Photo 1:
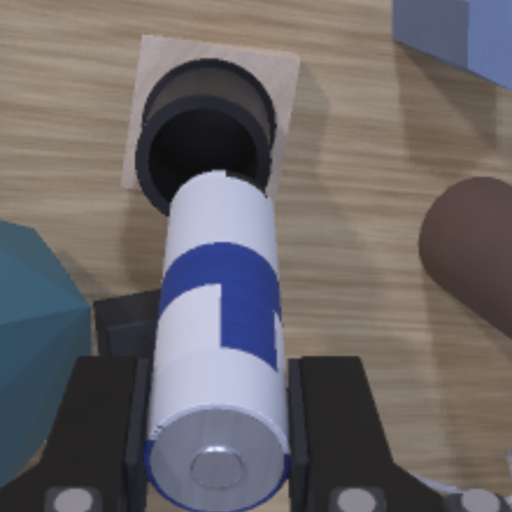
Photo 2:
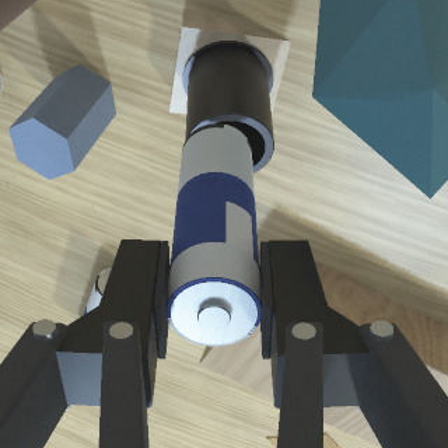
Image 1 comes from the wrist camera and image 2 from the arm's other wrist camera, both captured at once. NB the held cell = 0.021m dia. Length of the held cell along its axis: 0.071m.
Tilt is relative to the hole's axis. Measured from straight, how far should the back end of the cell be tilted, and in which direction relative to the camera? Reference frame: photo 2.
13°, away from the camera

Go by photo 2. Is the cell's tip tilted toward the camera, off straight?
No.

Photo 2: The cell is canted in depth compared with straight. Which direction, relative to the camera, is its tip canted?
Away from the camera

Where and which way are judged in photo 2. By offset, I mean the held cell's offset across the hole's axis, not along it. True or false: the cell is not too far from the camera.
True

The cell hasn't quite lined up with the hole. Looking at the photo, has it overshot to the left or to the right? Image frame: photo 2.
It has overshot to the left.

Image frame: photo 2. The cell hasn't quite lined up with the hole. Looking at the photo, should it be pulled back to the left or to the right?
It should be pulled back to the right.

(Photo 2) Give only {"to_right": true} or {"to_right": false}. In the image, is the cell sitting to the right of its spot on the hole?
{"to_right": false}
